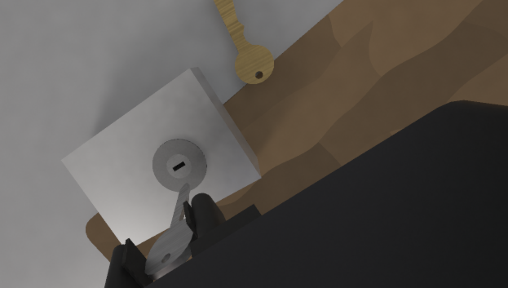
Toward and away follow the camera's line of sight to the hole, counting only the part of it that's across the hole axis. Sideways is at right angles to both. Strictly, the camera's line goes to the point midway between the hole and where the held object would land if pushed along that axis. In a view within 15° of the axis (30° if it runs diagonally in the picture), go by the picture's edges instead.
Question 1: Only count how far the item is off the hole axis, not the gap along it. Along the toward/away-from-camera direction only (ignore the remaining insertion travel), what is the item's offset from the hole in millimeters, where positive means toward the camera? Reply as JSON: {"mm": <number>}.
{"mm": -4}
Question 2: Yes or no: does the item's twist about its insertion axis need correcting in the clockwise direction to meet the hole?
Yes
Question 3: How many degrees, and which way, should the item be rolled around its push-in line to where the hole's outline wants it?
7° clockwise.
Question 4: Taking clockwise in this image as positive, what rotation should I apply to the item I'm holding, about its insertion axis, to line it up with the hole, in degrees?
+7°
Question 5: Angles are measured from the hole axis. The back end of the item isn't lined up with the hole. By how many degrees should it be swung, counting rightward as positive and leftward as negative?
-5°
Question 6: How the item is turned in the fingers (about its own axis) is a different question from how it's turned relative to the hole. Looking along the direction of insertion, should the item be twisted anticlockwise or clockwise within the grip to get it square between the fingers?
clockwise
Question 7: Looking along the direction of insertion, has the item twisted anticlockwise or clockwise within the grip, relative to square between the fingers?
anticlockwise
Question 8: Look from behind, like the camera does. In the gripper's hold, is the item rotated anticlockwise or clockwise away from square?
It's rotated anticlockwise by 8 degrees.
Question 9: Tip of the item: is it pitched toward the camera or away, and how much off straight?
Toward, 7°
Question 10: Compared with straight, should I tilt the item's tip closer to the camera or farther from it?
Farther from the camera.
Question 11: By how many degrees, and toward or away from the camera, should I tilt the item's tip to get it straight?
7 degrees, away from the camera.
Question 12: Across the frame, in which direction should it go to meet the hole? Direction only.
left
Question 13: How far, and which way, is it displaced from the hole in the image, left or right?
7 mm right
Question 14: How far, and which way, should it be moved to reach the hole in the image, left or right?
7 mm left
